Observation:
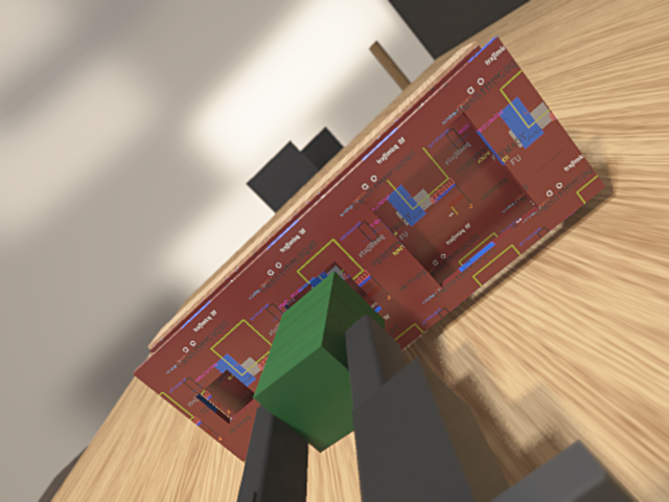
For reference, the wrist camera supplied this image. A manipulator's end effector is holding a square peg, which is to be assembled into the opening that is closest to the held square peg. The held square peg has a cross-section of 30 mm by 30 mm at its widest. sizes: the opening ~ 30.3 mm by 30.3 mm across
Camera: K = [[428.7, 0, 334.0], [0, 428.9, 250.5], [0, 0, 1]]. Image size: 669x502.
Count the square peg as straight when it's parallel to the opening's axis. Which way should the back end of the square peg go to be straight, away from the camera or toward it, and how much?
Toward the camera, 5.6 degrees.
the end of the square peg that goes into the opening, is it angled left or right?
right
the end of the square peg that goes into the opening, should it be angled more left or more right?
left
